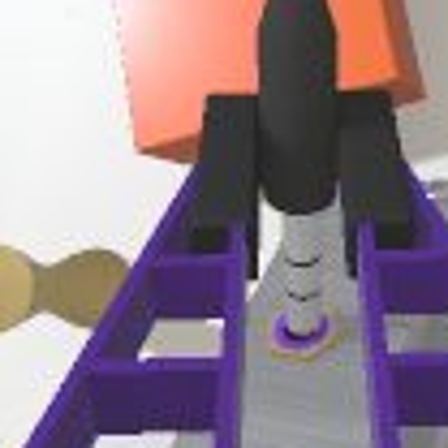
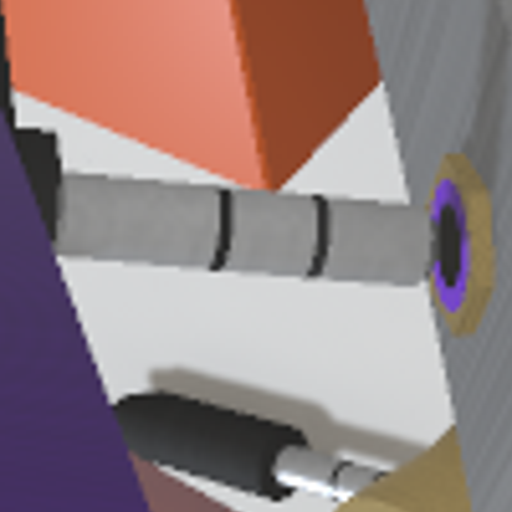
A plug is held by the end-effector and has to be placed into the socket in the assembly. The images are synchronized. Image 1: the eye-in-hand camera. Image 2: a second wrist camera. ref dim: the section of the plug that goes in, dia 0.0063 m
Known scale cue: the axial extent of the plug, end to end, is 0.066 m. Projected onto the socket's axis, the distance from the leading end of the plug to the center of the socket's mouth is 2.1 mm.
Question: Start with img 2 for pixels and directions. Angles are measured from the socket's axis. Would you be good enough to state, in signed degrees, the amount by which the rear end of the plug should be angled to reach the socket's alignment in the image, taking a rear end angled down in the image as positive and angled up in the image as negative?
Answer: +7°

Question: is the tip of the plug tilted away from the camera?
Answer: yes

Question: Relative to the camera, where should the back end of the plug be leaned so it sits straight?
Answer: Away from the camera
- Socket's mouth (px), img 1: (301, 328)
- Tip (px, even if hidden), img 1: (303, 324)
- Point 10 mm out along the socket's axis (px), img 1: (291, 289)
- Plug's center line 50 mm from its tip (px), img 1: (298, 88)
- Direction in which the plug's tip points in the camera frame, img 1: [0.02, 0.85, 0.52]
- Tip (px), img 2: (428, 247)
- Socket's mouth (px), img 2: (449, 245)
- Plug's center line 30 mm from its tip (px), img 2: (45, 212)
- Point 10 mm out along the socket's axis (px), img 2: (325, 251)
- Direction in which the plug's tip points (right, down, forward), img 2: [0.99, 0.10, 0.08]
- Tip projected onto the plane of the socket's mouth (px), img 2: (454, 245)
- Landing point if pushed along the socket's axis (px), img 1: (305, 332)
